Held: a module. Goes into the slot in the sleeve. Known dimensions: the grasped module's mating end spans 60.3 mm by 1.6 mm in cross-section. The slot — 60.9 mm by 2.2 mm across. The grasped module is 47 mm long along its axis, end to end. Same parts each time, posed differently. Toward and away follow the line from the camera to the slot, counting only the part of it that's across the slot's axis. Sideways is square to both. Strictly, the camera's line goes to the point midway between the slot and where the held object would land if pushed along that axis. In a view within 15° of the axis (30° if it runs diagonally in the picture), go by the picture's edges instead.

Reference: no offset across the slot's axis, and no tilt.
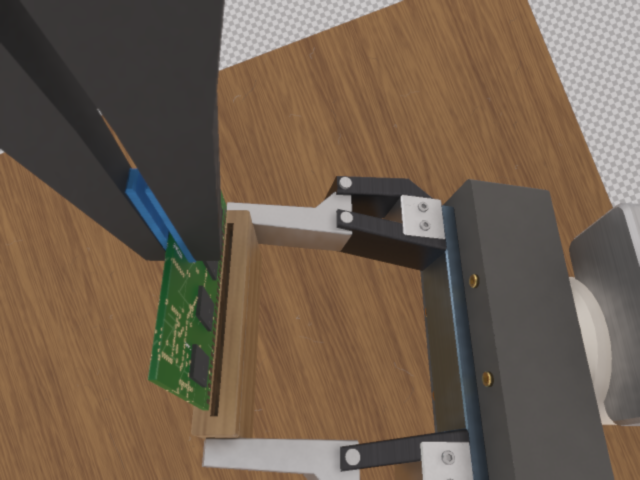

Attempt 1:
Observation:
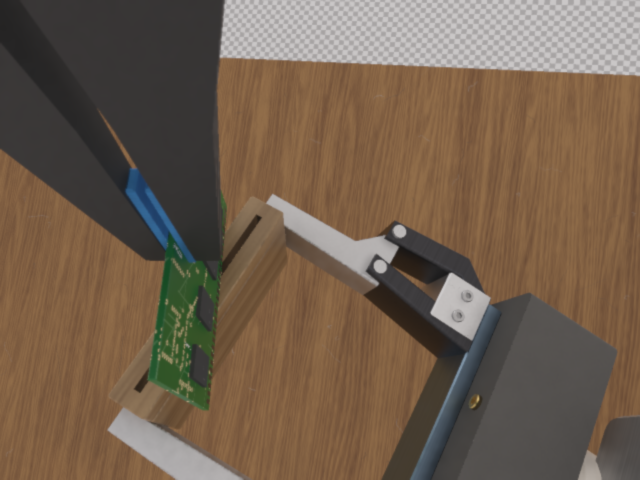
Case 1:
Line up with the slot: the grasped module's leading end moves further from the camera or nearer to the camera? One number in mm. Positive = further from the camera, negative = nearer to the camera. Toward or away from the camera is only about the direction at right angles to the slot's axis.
3.5

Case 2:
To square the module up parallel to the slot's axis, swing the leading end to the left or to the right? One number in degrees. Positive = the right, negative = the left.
-1

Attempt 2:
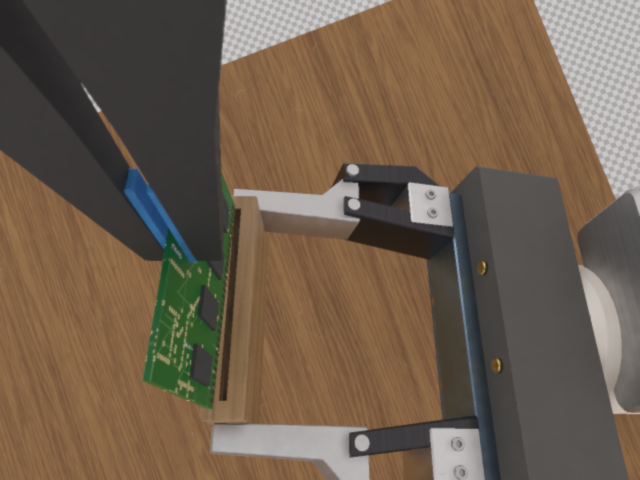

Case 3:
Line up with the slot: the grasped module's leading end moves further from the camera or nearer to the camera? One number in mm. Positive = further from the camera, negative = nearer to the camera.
2.5

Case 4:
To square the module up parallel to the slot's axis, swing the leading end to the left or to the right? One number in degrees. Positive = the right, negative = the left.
-2

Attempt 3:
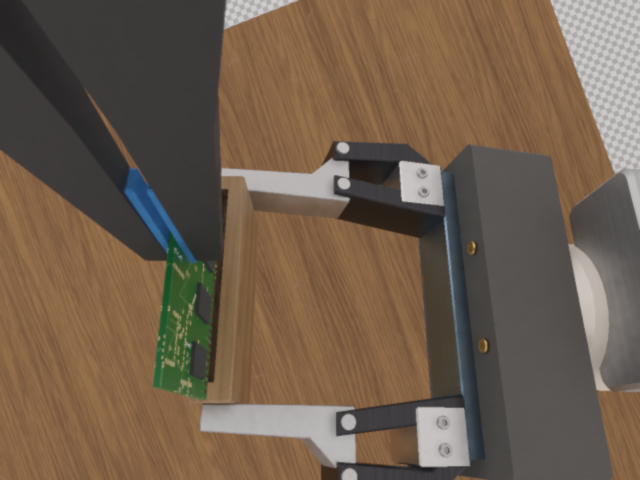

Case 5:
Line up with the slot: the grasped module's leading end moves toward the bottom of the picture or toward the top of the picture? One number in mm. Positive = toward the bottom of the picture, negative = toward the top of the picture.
-5.3

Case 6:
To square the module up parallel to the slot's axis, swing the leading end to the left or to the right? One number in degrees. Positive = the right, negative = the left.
2

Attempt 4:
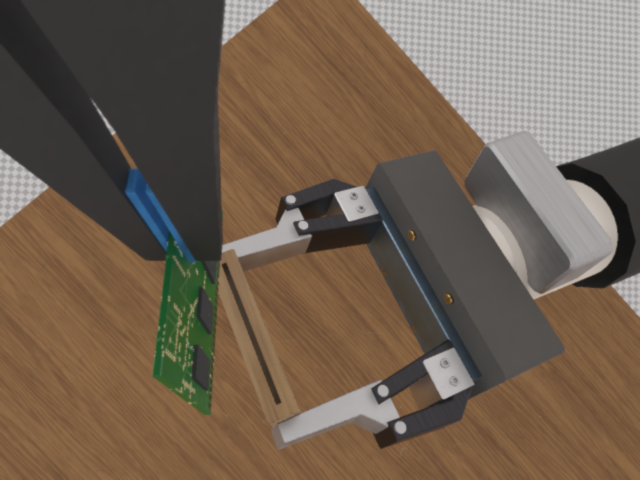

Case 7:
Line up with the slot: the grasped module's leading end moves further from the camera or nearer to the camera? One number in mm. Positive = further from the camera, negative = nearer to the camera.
4.9

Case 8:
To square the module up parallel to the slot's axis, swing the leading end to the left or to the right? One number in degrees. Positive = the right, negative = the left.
1

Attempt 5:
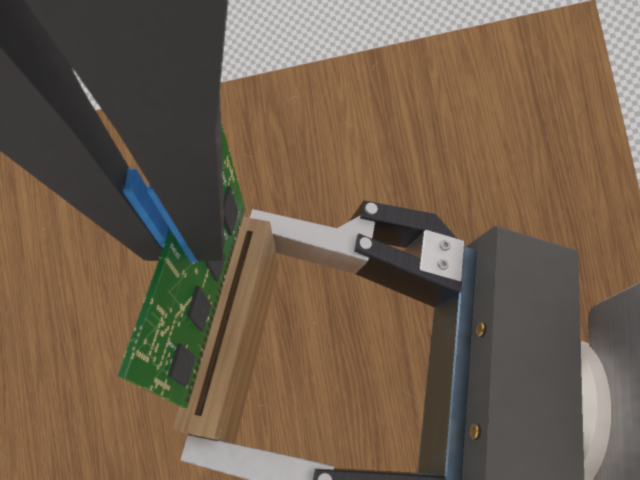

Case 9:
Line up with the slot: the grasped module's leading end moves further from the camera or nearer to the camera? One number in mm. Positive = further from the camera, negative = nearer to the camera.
0.1

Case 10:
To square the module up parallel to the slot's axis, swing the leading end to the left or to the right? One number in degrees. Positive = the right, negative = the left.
0

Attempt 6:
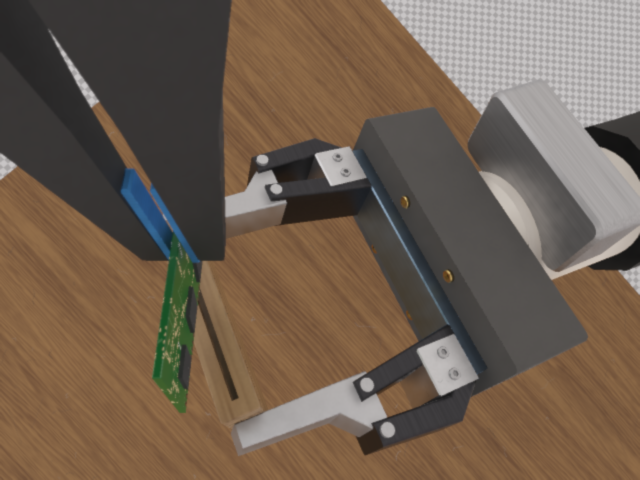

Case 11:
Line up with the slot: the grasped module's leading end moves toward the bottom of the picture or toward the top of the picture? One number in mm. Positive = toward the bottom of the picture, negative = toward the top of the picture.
-3.3

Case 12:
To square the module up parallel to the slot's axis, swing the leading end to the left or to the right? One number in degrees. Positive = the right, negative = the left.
8
